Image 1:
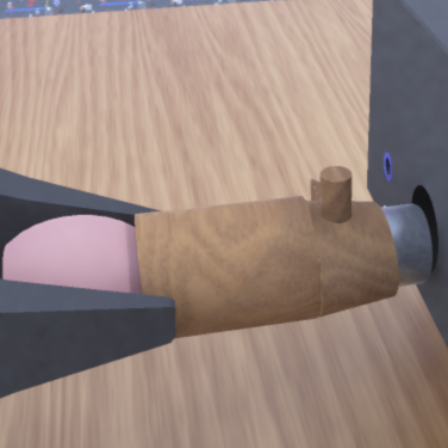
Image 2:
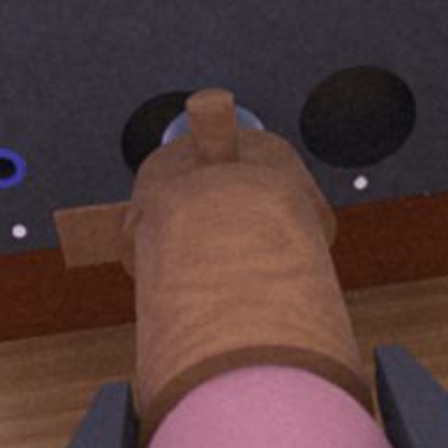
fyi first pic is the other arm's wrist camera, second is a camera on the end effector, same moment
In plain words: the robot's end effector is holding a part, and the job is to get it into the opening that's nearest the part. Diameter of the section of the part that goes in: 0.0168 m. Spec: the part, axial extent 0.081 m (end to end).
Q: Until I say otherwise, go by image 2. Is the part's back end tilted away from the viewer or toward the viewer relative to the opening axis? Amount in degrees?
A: 0°

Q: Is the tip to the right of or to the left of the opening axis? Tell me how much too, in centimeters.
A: right, 0.50 cm

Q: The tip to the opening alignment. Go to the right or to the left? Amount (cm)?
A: left, 0.50 cm

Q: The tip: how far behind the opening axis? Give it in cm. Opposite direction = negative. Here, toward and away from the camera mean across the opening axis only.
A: -0.02
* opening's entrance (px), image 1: [423, 229]
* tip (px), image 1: [420, 243]
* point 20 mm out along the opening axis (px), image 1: [333, 240]
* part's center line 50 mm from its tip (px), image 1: [179, 273]
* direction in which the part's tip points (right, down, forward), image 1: [0.97, -0.13, 0.20]
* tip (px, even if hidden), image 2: [214, 146]
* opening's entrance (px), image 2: [181, 143]
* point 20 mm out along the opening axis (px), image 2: [189, 218]
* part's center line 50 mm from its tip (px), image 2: [250, 384]
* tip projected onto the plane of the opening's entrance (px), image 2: [213, 138]
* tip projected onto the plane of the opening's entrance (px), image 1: [431, 241]

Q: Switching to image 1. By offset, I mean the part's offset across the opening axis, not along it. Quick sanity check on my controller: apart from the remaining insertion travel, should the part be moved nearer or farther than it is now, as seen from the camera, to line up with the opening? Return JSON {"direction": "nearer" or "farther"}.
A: {"direction": "farther"}
